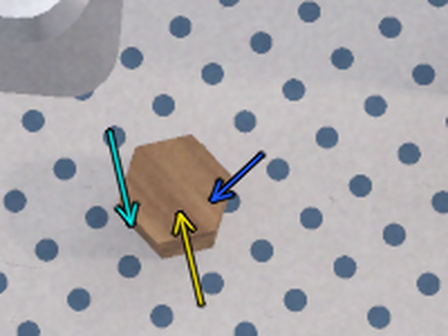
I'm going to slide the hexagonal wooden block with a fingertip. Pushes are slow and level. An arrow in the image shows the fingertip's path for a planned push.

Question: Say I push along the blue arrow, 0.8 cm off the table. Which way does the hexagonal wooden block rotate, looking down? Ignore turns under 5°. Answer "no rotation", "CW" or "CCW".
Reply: CW
